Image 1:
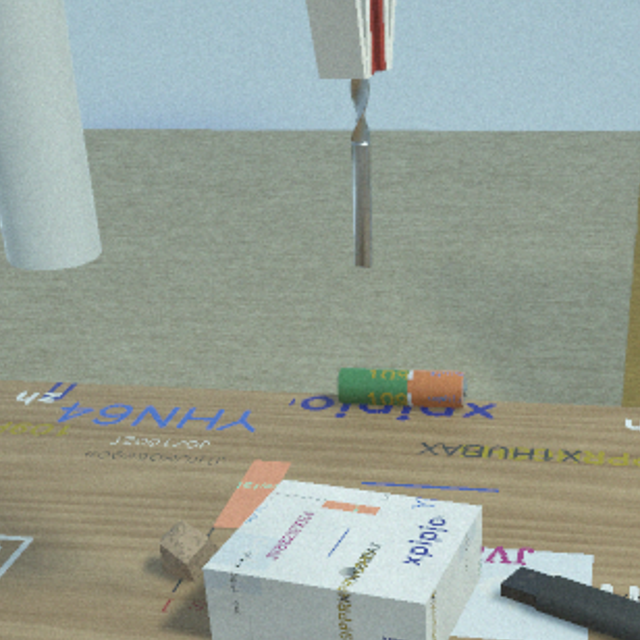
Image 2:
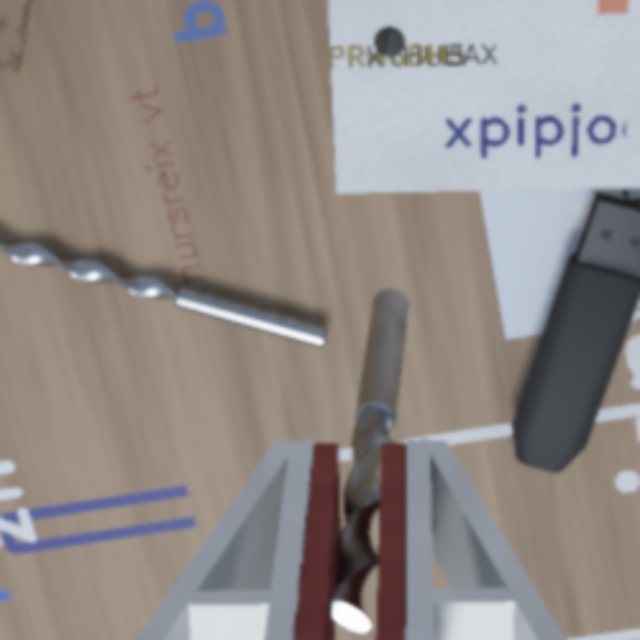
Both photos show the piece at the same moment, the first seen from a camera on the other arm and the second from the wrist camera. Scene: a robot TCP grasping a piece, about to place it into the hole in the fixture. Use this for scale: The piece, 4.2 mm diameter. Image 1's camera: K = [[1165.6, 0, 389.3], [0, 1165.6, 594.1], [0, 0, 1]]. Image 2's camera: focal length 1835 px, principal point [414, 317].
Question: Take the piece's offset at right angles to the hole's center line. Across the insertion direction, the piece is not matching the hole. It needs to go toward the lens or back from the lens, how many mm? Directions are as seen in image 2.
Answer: Toward the lens, 7.4 mm.
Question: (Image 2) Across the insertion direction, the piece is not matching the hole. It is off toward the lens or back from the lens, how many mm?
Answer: Back from the lens, 7.4 mm.
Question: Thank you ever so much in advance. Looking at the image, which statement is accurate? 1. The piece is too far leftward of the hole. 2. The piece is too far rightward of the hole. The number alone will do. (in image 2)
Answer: 2
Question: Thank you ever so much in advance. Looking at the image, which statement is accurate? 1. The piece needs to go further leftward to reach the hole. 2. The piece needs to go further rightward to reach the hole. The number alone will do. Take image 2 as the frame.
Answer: 1
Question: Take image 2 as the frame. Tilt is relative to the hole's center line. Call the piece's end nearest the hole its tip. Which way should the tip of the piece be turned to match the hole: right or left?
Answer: Left
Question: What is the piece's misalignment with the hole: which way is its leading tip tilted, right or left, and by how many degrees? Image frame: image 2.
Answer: Right, 2.0 degrees
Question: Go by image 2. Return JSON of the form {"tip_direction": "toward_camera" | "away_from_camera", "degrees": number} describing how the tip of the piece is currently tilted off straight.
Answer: {"tip_direction": "toward_camera", "degrees": 2.2}
